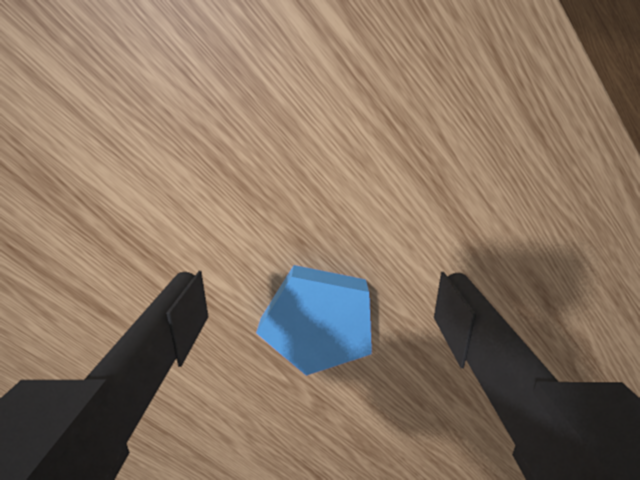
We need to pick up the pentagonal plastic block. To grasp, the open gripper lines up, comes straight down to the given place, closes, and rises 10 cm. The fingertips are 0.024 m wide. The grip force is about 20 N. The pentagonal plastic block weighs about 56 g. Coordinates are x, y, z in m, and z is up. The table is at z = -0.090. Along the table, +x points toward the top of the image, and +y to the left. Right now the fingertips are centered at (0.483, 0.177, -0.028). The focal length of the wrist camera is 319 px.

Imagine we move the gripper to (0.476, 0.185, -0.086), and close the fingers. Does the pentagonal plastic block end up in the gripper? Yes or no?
No

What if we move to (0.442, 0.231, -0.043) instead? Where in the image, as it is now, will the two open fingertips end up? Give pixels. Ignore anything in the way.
(125, 343) and (316, 344)
